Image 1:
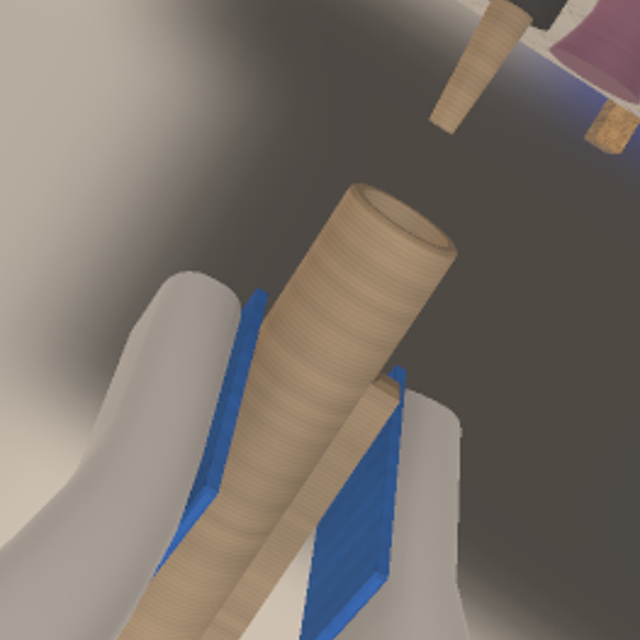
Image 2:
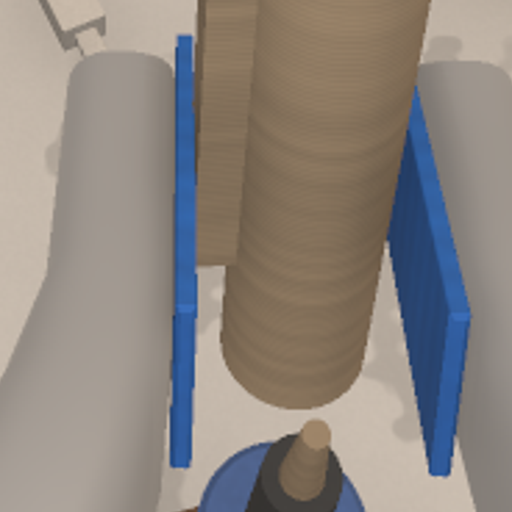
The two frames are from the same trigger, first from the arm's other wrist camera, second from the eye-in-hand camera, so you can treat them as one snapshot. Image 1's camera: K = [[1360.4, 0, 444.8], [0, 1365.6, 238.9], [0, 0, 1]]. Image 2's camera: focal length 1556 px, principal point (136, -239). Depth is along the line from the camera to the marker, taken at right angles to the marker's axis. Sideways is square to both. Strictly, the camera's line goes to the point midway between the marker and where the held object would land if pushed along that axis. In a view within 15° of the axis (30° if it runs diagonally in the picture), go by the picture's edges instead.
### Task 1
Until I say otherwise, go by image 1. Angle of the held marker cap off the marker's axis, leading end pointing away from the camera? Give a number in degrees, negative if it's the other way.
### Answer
-11
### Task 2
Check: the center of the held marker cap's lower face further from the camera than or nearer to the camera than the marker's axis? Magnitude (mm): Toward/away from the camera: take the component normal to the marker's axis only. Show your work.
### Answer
Image 1: leading end at (406, 217), marker at (440, 126)
Image 2: leading end at (291, 344), marker at (316, 433)
Let g be the gap along the axis, d the offset away from image 1's camera, and s the offset to the right in image 1
s ≈ 1.2 mm
In image 1 it looks 6.6 mm out along the axis: 1.0 g + 0.06 d = 6.6
In image 2 it looks 4.2 mm out along the axis: 0.31 g + 0.78 d - 0.54 s = 4.2
Solving: g = 6.4 mm, d = 3.7 mm
Final answer: 3.7 mm further
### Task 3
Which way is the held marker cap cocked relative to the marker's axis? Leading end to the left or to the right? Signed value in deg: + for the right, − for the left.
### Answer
2
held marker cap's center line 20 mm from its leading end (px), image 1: (258, 443)
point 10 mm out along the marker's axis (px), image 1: (362, 254)
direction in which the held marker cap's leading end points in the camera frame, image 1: [0.54, -0.82, -0.19]
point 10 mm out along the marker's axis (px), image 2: (334, 381)
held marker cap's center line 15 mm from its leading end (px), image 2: (310, 199)
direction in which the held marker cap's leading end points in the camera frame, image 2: [-0.01, 0.78, 0.63]
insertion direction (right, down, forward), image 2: [-0.02, 0.64, 0.77]
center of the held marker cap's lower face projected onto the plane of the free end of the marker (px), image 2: (282, 379)
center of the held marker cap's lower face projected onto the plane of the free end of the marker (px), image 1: (454, 138)
